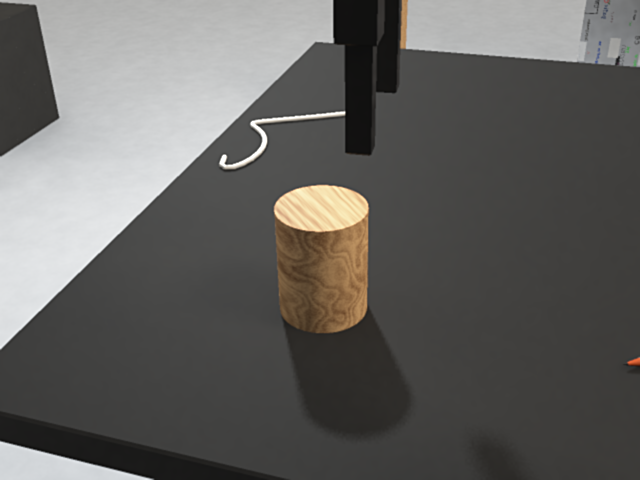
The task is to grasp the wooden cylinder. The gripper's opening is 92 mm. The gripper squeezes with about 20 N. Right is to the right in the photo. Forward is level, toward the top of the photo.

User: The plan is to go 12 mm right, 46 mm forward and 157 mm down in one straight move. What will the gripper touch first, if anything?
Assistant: The wooden cylinder
